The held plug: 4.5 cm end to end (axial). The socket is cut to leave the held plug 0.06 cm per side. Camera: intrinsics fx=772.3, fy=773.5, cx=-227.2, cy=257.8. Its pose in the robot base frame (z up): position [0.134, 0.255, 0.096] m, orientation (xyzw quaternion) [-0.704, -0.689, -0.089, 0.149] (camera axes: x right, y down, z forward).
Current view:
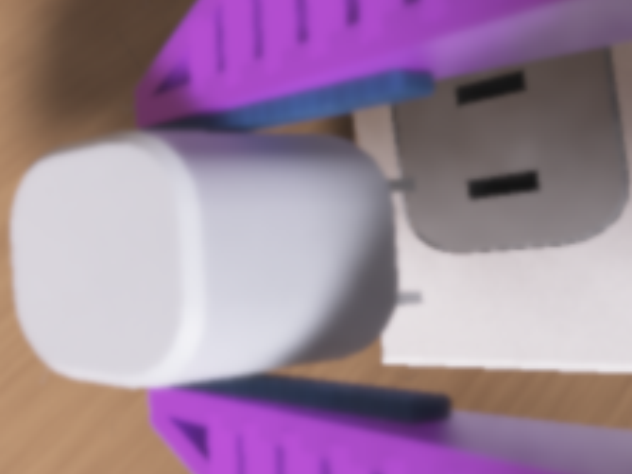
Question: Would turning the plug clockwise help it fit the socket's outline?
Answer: No.
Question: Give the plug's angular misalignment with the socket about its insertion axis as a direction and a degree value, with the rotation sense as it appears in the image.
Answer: clockwise 3 deg
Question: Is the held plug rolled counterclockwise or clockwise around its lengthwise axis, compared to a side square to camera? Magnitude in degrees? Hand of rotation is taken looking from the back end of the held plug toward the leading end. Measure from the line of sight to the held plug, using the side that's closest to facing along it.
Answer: 1° clockwise
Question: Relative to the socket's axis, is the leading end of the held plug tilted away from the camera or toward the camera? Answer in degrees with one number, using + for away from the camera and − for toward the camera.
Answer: 1
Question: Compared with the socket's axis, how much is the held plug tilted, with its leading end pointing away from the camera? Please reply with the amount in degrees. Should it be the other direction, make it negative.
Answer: 1
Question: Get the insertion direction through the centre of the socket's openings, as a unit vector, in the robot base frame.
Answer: [-0.03, 1.00, 0.00]
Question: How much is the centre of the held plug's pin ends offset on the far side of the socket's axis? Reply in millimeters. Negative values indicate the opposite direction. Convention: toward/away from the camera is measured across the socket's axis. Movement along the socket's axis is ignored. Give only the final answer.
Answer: -3.0
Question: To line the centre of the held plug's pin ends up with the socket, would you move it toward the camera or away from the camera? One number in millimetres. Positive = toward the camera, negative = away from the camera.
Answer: -3.0
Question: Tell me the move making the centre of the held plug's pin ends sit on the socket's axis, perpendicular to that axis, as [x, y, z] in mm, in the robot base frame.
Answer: [-13.0, -0.4, -0.9]
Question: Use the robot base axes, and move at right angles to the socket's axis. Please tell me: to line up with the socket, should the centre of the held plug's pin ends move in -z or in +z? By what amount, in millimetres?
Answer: 0.9 mm -z
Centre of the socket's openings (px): [495, 136]
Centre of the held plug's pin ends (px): [390, 242]
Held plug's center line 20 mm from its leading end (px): [269, 249]
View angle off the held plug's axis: 31°
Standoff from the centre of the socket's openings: 24.0 mm
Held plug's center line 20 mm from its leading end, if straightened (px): [265, 247]
